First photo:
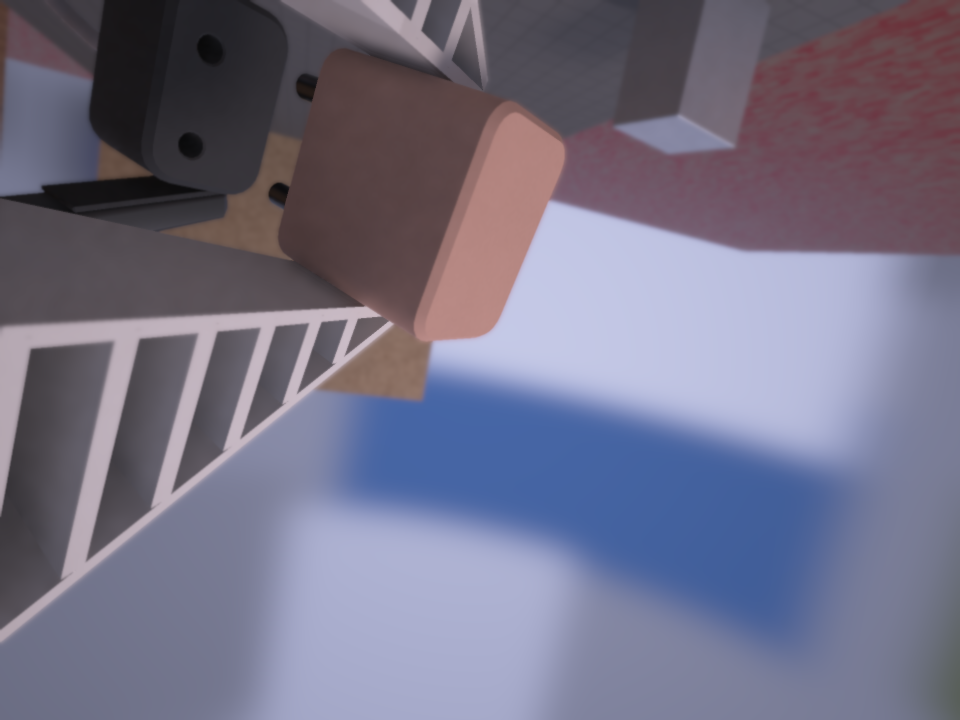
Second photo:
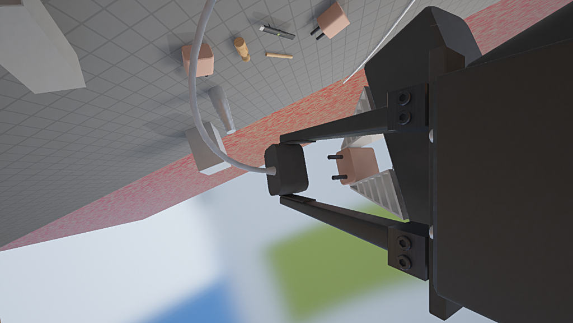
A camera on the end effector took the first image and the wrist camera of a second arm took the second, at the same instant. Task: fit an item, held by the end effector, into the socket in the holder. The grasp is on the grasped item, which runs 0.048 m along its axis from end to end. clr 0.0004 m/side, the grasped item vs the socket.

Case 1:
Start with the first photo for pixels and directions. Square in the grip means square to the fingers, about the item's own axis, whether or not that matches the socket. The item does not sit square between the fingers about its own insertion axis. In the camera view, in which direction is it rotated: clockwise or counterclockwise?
Counterclockwise
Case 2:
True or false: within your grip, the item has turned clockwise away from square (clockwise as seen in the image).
False
